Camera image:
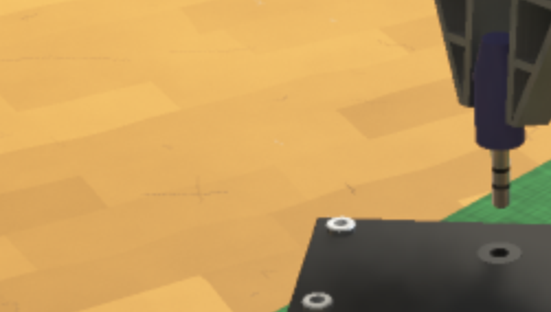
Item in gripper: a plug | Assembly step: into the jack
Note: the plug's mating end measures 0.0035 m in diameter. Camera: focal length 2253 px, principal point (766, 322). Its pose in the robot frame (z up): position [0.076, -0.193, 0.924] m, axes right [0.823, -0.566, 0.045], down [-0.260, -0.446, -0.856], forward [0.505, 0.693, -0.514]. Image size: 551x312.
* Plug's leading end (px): (501, 205)
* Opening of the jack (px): (499, 253)
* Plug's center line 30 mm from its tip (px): (498, 61)
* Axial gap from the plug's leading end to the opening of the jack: 10 mm
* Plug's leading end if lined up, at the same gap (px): (498, 207)
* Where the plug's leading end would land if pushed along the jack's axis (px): (502, 251)
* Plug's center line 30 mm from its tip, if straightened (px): (498, 61)
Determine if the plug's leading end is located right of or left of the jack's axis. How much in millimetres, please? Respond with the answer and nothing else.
Right, 1 mm
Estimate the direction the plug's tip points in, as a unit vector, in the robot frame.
[0.00, 0.00, -1.00]
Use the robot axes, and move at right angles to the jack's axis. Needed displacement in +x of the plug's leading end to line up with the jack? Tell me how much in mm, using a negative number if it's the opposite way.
-1
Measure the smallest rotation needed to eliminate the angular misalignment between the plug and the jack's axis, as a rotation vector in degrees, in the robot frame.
[0, 0, 0]
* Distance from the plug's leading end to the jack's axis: 1 mm
